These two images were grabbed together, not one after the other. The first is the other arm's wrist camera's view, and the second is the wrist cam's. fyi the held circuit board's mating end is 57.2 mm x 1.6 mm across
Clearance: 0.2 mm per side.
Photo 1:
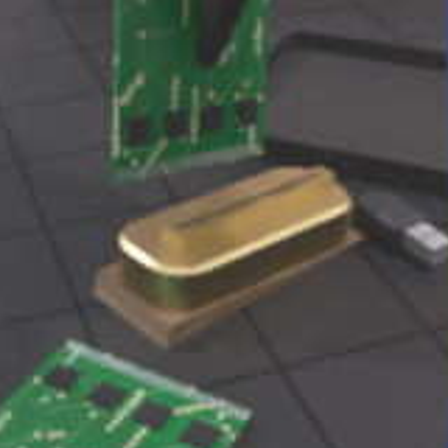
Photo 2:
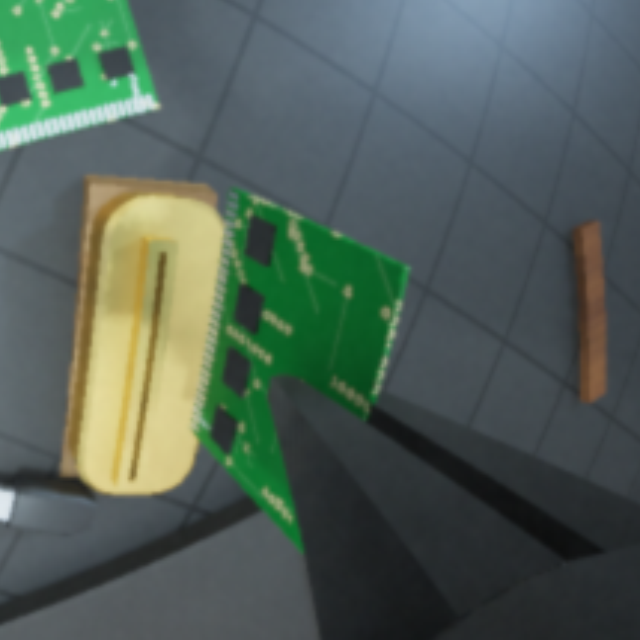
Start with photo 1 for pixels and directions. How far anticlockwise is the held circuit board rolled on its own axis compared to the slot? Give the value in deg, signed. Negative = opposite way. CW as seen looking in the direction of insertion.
3

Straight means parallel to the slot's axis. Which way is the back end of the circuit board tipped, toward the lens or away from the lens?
Away from the lens

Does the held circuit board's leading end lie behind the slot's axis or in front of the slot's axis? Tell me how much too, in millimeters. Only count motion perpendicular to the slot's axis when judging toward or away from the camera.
5.2 mm in front

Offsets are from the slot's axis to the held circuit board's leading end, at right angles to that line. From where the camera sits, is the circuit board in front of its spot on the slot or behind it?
in front

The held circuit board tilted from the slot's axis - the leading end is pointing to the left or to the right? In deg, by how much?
1° right

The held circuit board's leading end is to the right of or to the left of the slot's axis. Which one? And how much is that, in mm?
18.7 mm left

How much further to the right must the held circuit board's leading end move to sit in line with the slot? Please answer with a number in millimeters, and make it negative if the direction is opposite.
18.7
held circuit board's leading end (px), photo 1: (191, 167)
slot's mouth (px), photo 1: (254, 198)
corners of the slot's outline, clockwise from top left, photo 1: (178, 225), (318, 171), (322, 174), (182, 228)
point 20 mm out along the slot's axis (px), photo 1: (259, 137)
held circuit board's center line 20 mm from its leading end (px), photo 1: (194, 99)
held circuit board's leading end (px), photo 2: (212, 315)
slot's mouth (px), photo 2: (148, 372)
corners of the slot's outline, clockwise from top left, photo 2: (159, 254), (167, 254), (135, 478), (128, 479)
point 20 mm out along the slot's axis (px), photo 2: (176, 403)
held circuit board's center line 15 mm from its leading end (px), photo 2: (250, 344)
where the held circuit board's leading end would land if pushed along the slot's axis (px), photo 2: (194, 303)
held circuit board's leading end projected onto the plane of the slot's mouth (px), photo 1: (190, 203)

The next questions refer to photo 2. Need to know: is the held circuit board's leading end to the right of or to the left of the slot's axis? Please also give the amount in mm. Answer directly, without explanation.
10.0 mm right

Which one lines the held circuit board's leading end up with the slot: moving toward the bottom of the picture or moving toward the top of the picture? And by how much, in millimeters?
16.6 mm down

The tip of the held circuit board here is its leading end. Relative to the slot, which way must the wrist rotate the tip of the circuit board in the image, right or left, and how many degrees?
Right, 10 degrees
